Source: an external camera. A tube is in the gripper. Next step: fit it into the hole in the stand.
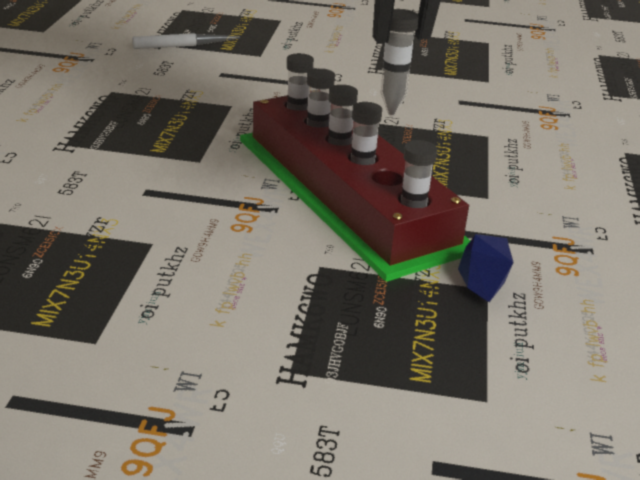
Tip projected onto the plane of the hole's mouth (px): (384, 176)
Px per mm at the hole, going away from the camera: 0.8
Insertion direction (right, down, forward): [-0.05, 0.83, 0.55]
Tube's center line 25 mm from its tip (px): (395, 72)
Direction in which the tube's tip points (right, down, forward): [-0.05, 0.83, 0.55]
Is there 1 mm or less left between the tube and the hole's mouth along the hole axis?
No
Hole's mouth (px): (387, 177)
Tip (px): (391, 115)
